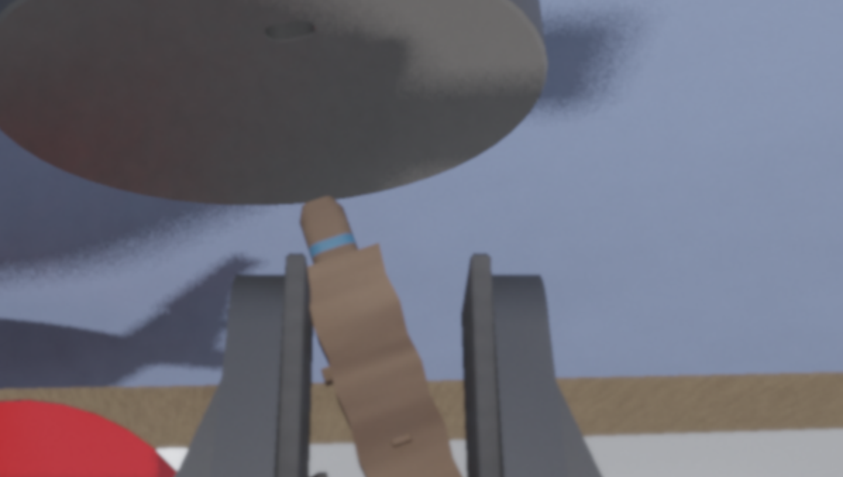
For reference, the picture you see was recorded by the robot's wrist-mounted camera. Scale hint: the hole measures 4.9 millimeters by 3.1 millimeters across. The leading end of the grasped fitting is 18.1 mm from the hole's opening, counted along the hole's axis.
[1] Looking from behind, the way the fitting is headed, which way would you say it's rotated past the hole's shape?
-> Clockwise.
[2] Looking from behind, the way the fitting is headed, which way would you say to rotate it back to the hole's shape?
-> Counterclockwise.
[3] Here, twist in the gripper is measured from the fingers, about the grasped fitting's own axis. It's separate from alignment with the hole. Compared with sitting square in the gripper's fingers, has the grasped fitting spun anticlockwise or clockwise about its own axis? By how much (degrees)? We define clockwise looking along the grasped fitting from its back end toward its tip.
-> 1.4 degrees anticlockwise
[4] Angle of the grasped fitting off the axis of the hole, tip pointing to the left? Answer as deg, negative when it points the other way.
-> 15.6
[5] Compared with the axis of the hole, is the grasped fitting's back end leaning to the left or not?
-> No
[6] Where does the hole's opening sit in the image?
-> [290, 31]
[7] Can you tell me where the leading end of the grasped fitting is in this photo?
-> [317, 202]
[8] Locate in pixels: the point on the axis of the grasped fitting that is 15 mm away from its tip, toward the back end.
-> [370, 354]
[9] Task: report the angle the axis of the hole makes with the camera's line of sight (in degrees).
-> 59.6
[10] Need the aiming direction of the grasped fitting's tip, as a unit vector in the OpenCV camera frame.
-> [-0.33, -0.87, 0.36]
